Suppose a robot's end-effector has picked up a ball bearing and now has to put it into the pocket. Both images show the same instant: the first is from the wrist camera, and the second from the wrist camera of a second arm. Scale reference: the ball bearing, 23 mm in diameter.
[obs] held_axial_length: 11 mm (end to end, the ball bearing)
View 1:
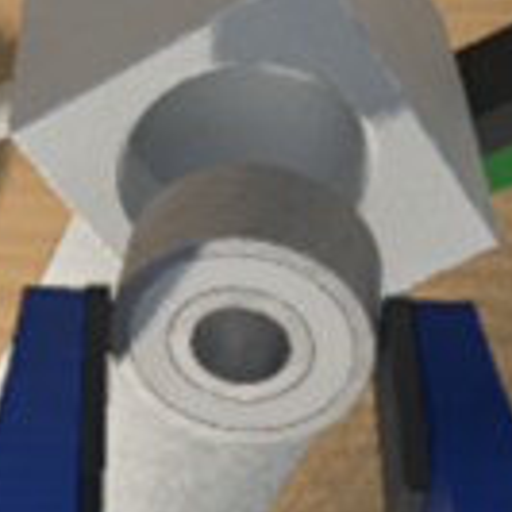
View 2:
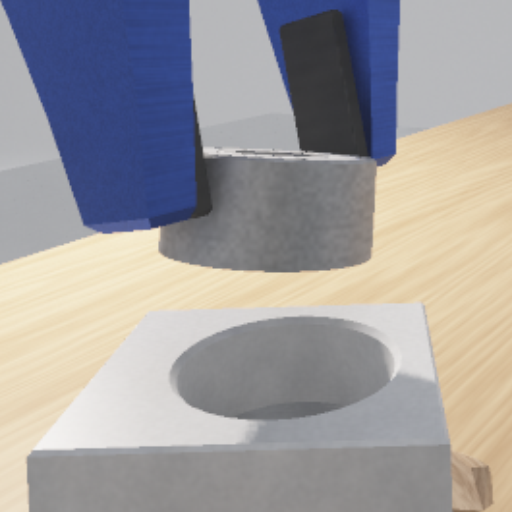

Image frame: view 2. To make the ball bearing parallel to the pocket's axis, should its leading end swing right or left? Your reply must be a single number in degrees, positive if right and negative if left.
6

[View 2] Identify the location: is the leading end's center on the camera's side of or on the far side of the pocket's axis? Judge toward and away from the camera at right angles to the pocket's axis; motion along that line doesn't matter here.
far side

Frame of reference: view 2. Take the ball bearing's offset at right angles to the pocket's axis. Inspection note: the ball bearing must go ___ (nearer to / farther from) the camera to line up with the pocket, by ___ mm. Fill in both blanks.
Nearer to, 1.4 mm

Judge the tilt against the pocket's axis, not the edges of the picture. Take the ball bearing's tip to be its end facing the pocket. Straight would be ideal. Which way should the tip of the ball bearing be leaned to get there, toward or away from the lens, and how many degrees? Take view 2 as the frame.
Away from the lens, 6°

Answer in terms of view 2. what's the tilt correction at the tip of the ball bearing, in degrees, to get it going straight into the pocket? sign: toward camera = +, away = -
-6°

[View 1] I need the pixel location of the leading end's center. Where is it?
(253, 270)

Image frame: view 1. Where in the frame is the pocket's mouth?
(247, 174)

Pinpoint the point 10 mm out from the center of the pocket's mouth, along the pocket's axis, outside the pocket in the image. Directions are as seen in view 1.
(251, 239)

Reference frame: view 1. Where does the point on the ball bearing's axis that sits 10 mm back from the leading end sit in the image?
(241, 342)

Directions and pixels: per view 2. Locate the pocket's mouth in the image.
(287, 360)

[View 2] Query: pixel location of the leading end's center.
(267, 250)

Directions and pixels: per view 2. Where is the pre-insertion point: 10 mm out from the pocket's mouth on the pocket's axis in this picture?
(284, 268)

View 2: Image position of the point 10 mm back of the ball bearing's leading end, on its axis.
(273, 158)

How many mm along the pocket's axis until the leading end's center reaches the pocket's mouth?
11.7 mm

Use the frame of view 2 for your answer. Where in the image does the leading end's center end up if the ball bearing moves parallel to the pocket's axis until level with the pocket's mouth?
(270, 356)

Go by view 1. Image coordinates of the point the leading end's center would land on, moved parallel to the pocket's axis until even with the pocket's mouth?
(247, 194)
